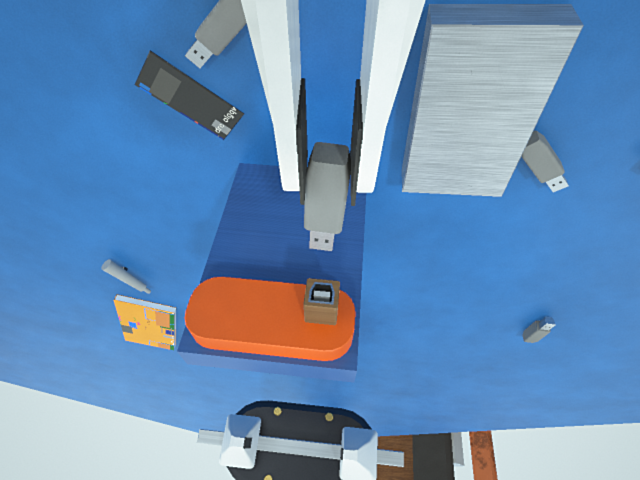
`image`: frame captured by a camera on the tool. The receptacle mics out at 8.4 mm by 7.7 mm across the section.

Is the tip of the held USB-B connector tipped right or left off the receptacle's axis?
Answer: Left
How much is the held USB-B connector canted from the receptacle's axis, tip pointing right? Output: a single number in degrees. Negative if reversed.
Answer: -3
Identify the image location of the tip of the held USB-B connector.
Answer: (321, 241)
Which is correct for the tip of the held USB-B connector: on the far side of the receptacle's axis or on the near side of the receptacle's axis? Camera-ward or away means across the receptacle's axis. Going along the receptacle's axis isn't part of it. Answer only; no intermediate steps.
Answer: Far side
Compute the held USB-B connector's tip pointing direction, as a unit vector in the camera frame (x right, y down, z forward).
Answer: [-0.05, 0.59, 0.81]
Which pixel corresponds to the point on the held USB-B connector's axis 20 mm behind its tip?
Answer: (325, 204)
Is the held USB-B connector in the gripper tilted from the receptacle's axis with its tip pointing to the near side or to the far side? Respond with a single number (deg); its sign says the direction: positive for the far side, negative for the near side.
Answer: 0
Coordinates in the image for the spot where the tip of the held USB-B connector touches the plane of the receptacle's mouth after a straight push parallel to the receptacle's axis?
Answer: (321, 278)
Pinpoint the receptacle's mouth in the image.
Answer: (322, 292)
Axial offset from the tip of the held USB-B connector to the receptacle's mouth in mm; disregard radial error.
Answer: 25.8 mm
